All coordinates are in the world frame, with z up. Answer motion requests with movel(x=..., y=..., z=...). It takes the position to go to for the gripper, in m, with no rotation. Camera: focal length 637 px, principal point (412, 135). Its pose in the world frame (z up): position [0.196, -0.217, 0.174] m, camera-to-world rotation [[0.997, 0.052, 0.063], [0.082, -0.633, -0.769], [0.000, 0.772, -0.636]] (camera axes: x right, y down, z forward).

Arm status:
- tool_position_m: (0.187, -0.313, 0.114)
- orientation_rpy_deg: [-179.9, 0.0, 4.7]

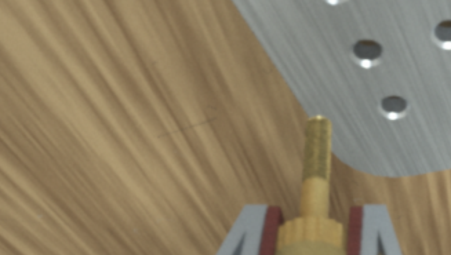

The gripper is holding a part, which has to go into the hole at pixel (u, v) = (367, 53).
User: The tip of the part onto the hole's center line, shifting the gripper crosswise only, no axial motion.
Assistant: movel(x=0.195, y=-0.315, z=0.114)
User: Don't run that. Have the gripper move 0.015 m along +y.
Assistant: movel(x=0.187, y=-0.298, z=0.114)
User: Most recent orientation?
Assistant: [-179.9, 0.0, 4.7]
